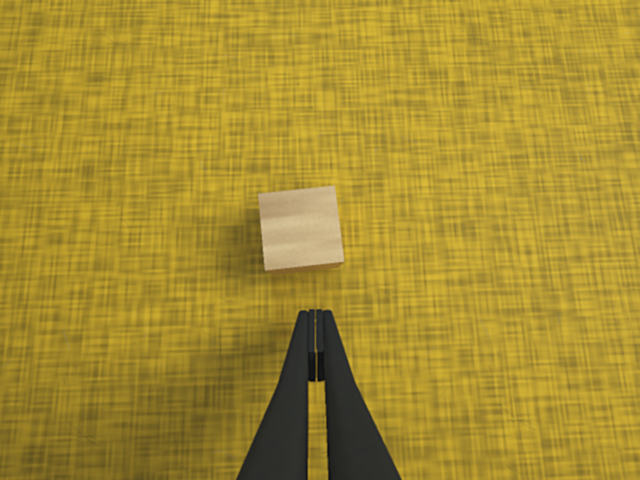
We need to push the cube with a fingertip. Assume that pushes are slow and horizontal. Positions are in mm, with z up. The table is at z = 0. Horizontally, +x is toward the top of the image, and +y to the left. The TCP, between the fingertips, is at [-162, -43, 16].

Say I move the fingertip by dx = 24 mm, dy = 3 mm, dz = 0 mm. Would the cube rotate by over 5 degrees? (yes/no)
no

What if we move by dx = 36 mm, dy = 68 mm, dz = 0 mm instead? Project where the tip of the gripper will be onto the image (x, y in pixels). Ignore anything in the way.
[142, 229]
